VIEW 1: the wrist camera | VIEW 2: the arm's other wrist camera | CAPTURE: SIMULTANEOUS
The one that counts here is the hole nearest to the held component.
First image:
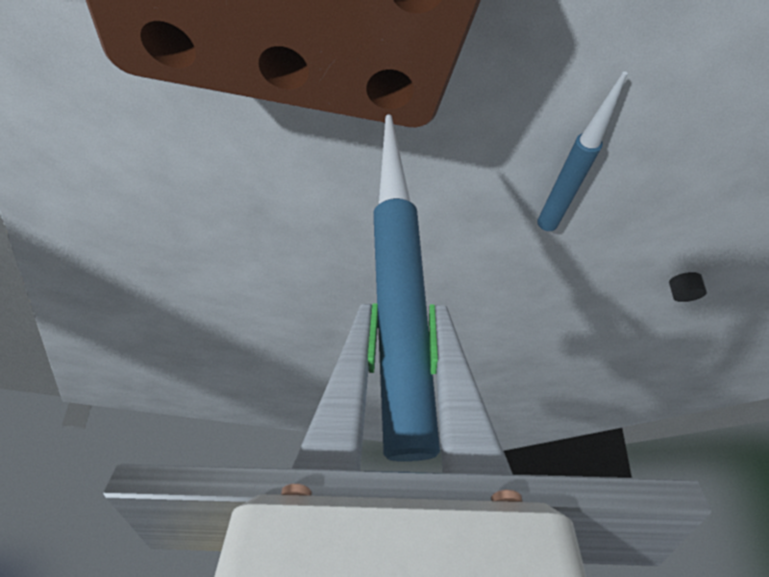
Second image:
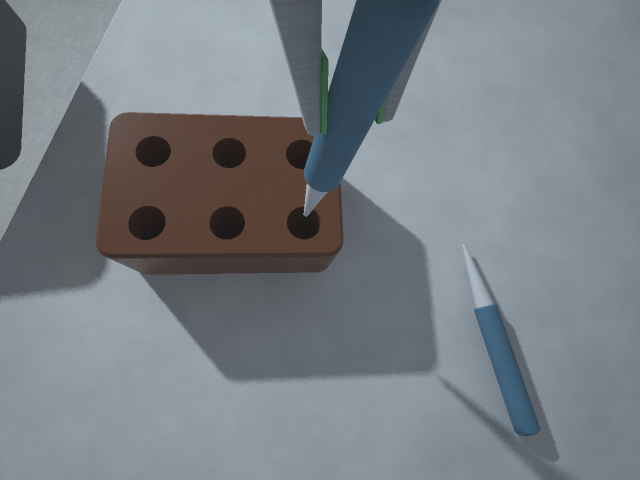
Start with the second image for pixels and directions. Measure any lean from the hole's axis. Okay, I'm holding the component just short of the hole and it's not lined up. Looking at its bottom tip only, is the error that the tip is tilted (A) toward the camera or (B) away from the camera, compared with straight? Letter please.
A
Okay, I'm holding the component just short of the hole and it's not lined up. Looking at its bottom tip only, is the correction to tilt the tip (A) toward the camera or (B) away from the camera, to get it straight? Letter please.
B
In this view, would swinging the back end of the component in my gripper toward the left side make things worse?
No
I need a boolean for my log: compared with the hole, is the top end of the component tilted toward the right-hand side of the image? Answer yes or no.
yes
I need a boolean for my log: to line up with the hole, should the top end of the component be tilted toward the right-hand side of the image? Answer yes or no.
no
